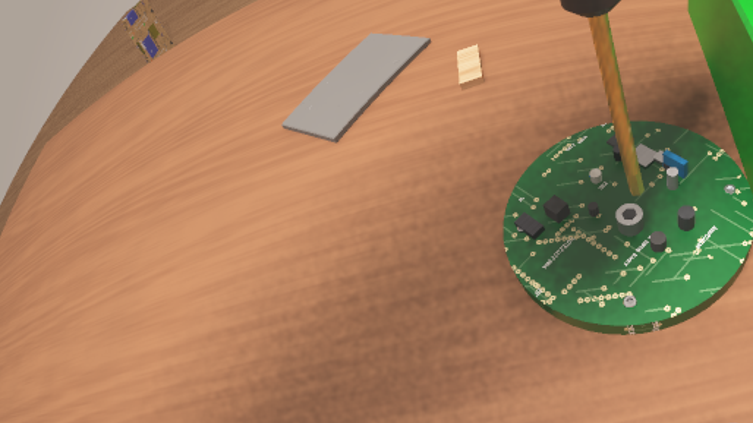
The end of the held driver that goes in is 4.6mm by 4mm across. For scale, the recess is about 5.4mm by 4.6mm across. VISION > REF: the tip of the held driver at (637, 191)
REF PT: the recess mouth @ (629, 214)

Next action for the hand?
Swing the held driver's top 4.6° right, pivoting on its tip. Twist it 5.3° clockwise, as seen from its top. Move the held driver 3.4 mm left and 1.0 mm away from the camera. Then guide it straight in.
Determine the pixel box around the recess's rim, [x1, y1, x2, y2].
[621, 208, 636, 219]
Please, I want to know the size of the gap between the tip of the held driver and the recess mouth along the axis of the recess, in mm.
12.5 mm
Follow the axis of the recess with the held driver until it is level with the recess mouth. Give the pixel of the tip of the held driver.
(639, 215)
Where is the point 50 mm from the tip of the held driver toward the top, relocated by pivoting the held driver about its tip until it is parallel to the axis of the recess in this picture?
(624, 62)
